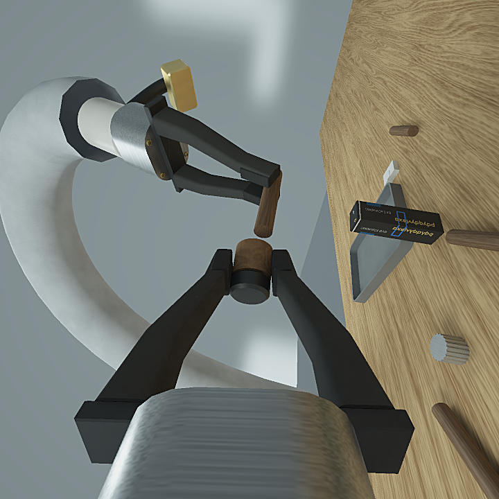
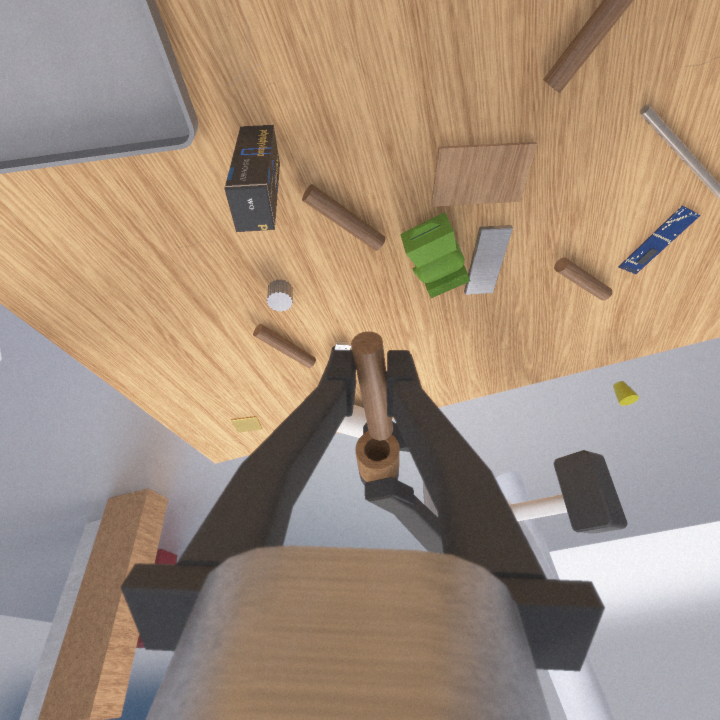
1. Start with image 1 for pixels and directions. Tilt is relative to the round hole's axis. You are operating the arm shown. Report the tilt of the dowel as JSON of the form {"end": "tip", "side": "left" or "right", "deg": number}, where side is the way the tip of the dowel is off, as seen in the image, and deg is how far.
{"end": "tip", "side": "left", "deg": 4}
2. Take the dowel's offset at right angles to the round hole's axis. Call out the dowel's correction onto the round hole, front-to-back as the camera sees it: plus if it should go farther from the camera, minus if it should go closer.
+2.7 mm
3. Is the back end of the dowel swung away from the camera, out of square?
Yes
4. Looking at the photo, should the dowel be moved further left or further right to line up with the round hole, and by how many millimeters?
Further left, 4.1 mm
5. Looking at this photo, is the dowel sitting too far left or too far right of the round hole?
It's sitting too far right.
